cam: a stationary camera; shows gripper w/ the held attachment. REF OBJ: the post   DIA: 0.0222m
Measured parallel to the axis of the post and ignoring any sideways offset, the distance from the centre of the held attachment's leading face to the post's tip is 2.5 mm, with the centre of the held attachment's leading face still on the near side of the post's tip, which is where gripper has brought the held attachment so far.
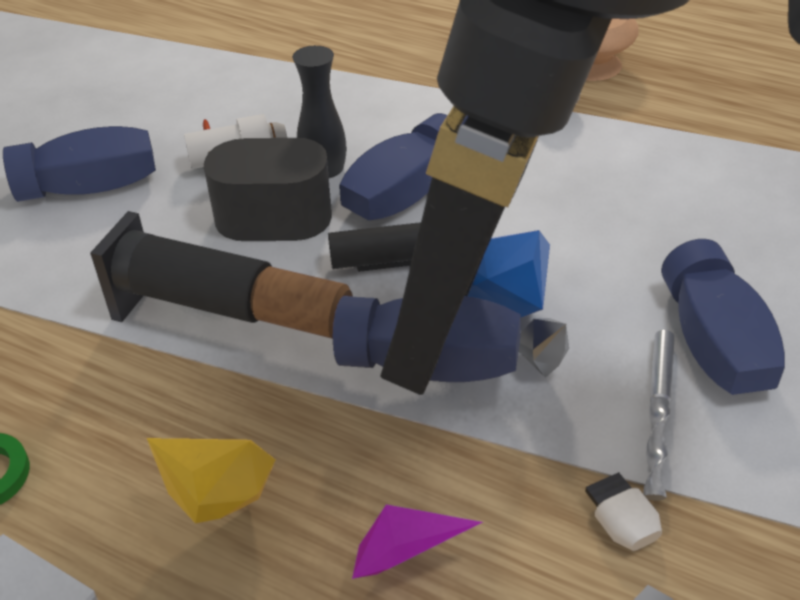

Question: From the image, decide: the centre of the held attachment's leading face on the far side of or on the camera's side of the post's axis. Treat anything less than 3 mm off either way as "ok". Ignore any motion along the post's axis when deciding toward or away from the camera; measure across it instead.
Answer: camera's side
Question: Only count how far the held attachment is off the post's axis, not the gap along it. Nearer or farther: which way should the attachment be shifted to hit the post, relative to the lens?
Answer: Farther
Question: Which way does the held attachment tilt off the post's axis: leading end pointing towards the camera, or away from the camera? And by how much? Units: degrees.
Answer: towards, 4.1 degrees
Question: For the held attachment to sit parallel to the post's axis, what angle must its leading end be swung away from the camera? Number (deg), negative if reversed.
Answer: 4.1
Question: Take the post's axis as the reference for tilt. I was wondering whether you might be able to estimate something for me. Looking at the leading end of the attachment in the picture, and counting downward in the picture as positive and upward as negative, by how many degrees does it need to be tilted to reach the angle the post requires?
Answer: -9.8°
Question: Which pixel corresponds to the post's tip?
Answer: [344, 312]
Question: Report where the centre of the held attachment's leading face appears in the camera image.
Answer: [341, 330]
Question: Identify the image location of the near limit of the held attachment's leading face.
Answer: [332, 328]
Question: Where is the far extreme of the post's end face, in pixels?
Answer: [351, 314]
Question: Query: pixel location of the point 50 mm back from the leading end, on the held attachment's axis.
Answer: [470, 339]
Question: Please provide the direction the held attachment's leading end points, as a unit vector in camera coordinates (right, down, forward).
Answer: [-0.98, -0.06, 0.19]
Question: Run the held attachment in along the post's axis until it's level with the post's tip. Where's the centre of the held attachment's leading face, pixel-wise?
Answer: [335, 329]
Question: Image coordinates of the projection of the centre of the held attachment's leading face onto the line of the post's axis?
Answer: [350, 314]
